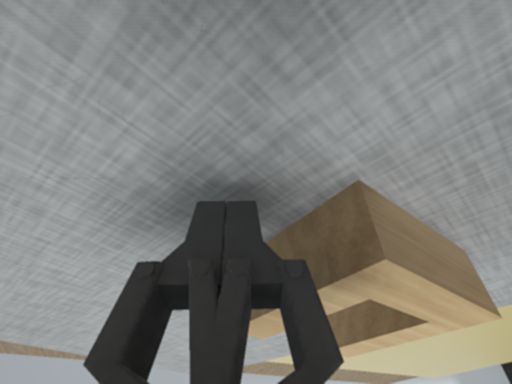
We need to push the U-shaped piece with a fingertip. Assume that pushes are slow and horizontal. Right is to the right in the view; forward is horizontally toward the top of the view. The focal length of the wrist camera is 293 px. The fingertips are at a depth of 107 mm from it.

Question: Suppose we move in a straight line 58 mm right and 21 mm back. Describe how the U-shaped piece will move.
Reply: It slides, and turns clockwise by about 25° (seen from above).
